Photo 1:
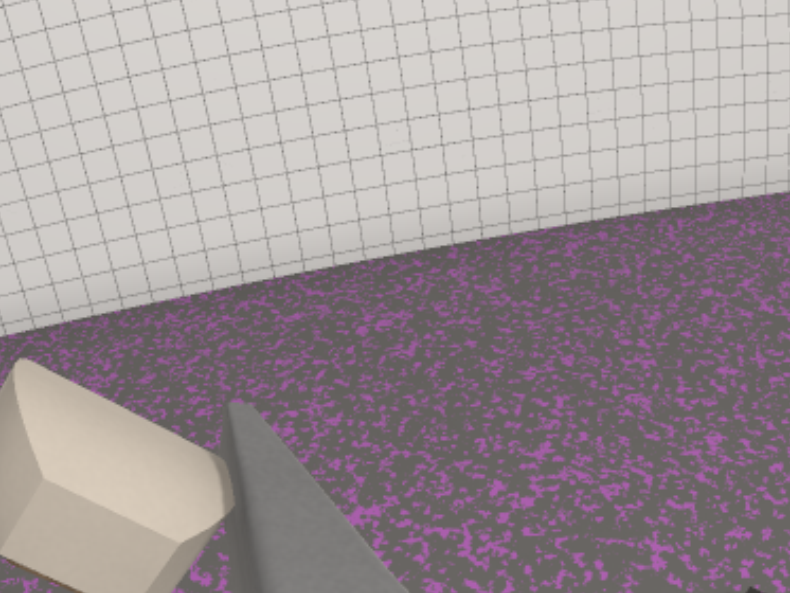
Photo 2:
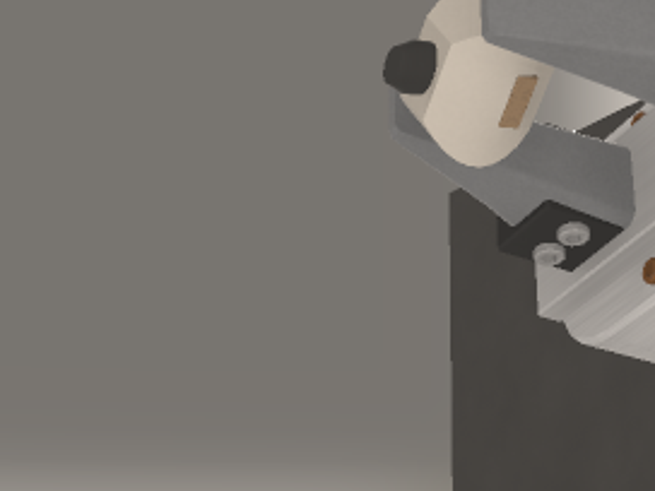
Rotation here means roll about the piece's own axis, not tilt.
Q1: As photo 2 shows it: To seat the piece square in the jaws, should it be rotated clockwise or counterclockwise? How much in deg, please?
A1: Clockwise, 29 degrees
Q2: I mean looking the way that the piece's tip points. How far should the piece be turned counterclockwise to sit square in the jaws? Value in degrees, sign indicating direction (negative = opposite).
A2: +29
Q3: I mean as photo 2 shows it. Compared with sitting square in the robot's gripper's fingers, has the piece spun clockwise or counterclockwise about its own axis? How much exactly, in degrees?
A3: Counterclockwise, 29 degrees
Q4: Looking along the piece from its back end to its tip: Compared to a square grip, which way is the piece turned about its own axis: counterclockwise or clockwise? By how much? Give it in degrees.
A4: Clockwise, 29 degrees
